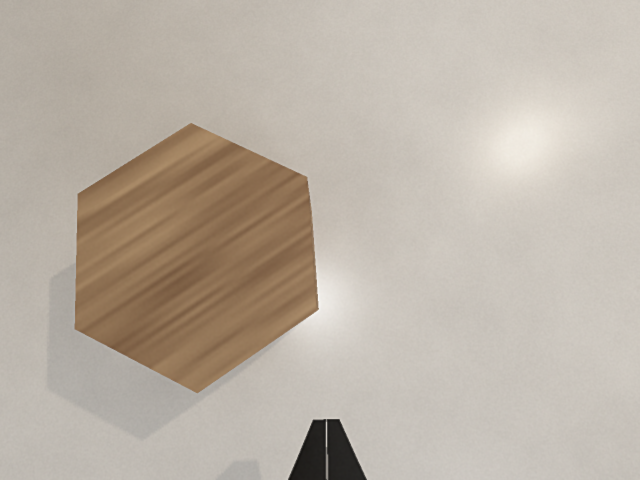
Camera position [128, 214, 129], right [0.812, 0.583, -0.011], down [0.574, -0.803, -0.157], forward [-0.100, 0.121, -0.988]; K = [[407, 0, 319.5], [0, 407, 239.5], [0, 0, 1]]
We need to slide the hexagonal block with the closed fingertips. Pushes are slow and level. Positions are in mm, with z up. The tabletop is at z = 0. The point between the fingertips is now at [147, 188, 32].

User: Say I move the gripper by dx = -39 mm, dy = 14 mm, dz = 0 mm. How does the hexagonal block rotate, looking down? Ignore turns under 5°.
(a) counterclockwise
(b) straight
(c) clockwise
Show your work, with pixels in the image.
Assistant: The push goes from [326, 446] to [227, 293].
In the image, it goes mostly up.
The center of mass is at [214, 259]. Projected to the push's height, it's at [200, 253].
The push's line passes through the center of mass.
Pushing up, through the center of mass, slides it with almost no turn.
Answer: b

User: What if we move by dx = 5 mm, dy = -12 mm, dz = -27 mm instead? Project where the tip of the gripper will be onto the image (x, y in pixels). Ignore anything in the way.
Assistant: [316, 460]

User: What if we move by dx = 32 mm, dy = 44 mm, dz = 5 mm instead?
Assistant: [564, 369]

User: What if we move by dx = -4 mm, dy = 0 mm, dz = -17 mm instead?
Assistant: [312, 415]

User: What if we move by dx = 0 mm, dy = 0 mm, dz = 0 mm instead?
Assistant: [326, 445]
